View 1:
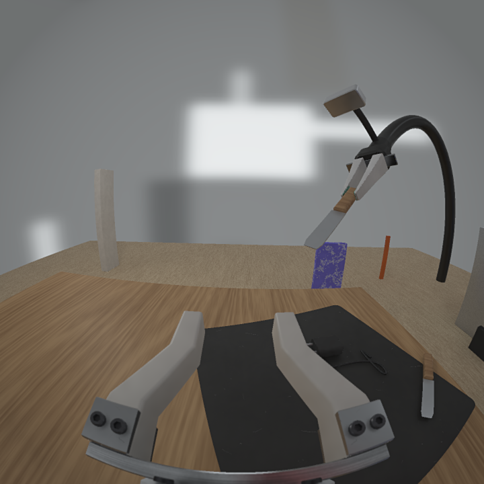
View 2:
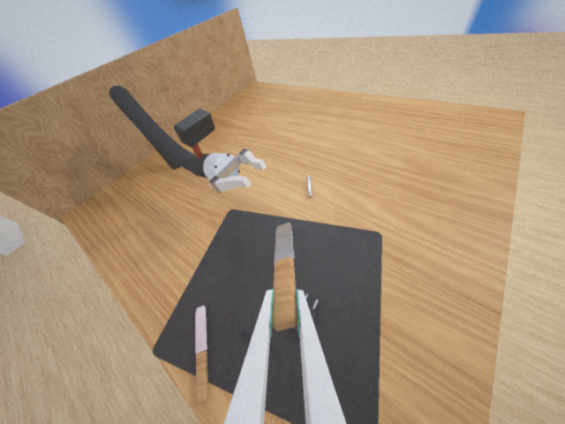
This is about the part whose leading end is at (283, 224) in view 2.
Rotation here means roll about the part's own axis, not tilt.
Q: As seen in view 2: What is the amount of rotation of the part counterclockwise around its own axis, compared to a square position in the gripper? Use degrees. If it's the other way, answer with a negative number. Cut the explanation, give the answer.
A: 20
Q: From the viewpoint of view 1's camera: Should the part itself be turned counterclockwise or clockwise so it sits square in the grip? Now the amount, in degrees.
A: counterclockwise, 20°
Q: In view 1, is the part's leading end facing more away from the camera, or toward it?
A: toward
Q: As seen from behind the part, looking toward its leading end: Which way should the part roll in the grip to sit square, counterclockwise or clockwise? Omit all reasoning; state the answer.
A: clockwise
